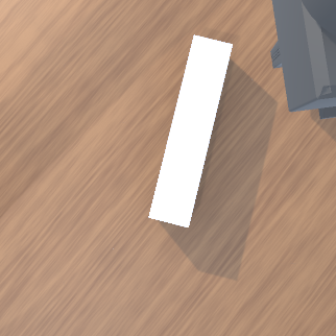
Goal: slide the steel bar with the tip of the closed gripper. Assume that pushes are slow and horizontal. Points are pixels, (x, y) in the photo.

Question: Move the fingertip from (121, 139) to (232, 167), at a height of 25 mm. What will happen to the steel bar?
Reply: It slides, and turns counterclockwise by about 45° (seen from above).
